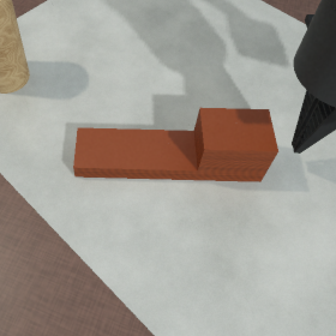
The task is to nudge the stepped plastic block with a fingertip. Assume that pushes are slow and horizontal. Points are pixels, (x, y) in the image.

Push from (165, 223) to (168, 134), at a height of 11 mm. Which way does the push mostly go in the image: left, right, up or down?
up

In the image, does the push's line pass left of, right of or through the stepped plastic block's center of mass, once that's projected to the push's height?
Left of it

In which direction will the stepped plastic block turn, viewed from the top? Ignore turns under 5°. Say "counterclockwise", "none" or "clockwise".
clockwise
